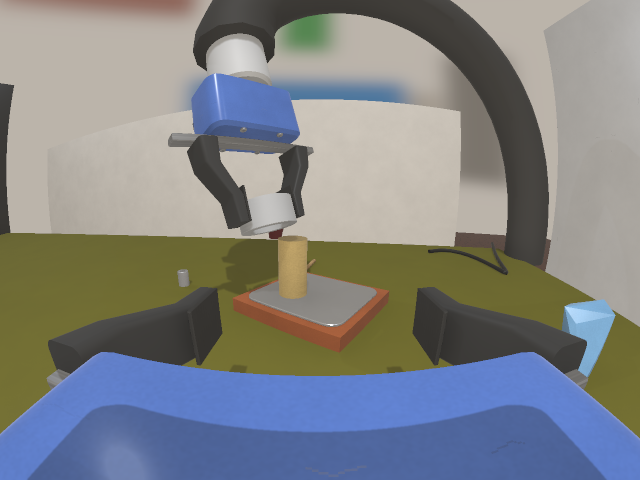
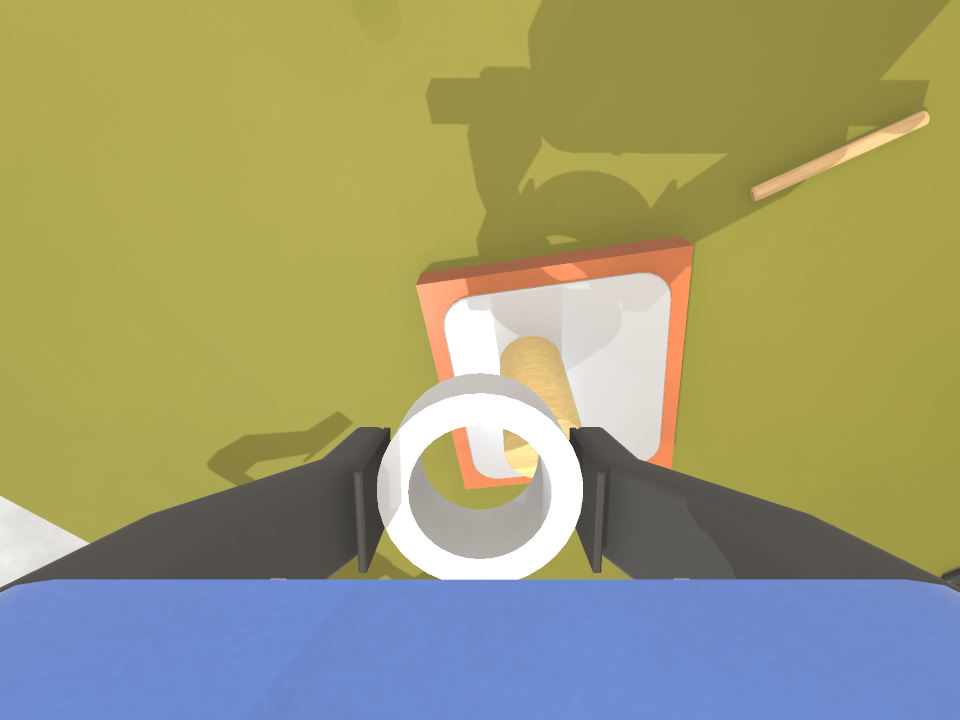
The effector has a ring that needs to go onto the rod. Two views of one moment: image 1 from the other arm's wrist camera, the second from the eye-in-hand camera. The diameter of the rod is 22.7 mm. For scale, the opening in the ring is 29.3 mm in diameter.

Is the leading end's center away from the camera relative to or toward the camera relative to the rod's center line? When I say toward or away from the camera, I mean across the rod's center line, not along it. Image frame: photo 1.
Toward

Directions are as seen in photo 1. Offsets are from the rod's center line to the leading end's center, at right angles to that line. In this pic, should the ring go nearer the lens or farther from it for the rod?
Farther

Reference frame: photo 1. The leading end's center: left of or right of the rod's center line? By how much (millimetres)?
17.4 mm left

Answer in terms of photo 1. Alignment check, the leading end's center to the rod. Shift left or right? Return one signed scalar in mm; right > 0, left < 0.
17.4

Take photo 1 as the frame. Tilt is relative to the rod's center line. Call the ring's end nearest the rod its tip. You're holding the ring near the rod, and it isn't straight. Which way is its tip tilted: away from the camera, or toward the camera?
toward

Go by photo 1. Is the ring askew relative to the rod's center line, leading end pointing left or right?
Right

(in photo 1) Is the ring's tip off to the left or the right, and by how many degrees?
The right, 13°
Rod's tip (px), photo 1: [292, 238]
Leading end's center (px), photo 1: [269, 228]
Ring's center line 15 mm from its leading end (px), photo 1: [264, 209]
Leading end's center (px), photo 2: [479, 455]
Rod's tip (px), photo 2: [545, 449]
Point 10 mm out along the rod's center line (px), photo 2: [549, 476]
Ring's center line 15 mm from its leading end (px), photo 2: [479, 481]
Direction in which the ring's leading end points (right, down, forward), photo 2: [0.00, -0.17, 0.99]
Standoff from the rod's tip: 8.8 mm
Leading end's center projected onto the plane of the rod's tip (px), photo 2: [480, 432]
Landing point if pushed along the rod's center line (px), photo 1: [269, 240]
